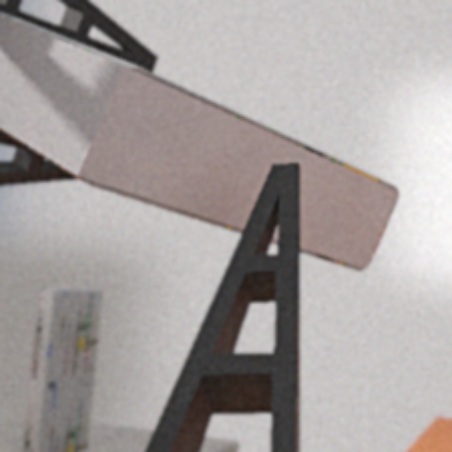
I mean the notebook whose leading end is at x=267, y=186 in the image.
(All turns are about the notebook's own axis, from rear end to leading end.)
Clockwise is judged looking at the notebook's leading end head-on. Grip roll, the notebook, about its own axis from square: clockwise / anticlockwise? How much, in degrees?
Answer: clockwise, 4.2°
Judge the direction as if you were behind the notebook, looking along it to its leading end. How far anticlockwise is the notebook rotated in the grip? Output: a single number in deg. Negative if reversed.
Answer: 4.2
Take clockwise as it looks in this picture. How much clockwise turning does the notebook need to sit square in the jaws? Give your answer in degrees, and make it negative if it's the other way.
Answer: -4.2
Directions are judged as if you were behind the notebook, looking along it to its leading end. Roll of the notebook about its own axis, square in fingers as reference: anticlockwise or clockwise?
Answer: anticlockwise
